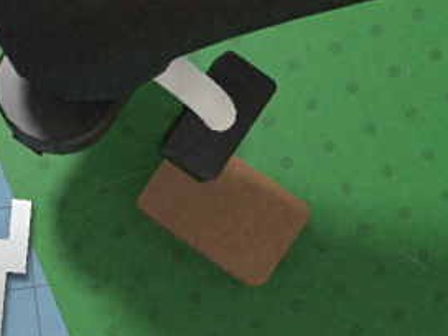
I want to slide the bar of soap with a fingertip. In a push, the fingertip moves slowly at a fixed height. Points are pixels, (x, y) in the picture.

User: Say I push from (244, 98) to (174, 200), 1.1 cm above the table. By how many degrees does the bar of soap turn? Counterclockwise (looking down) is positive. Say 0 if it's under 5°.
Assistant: 43

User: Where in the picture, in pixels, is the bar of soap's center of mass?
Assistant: (222, 208)

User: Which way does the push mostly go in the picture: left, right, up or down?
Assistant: down
